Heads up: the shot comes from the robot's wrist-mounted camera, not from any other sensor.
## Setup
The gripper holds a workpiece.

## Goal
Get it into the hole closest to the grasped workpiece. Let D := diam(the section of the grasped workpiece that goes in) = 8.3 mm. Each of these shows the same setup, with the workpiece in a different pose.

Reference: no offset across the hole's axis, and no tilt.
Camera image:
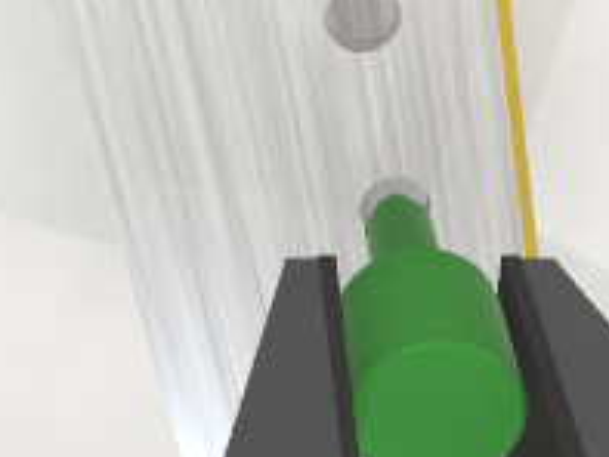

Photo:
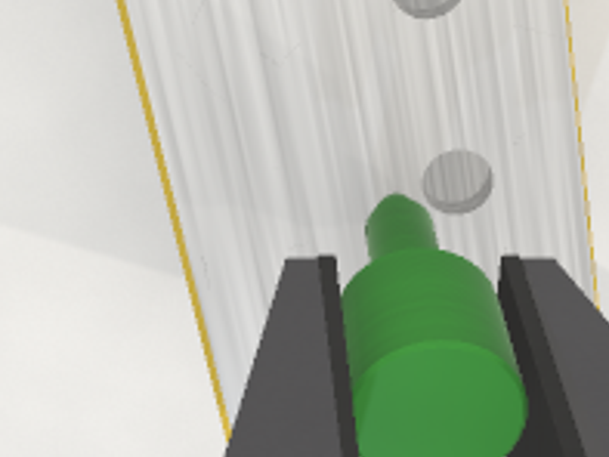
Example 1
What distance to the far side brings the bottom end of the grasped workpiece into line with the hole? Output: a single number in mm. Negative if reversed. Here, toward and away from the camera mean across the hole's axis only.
-1
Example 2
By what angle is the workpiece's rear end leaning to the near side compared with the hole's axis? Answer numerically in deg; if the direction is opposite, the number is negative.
-4
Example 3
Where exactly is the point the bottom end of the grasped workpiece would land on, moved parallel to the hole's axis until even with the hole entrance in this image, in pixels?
(394, 207)
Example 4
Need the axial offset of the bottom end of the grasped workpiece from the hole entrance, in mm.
0
